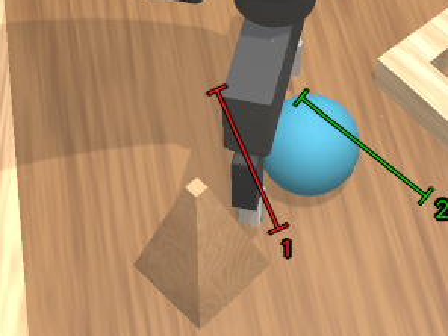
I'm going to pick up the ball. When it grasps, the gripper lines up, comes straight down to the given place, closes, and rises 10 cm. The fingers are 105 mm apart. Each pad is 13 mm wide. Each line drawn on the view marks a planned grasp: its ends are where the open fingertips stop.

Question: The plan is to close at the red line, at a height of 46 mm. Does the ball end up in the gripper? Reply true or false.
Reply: false
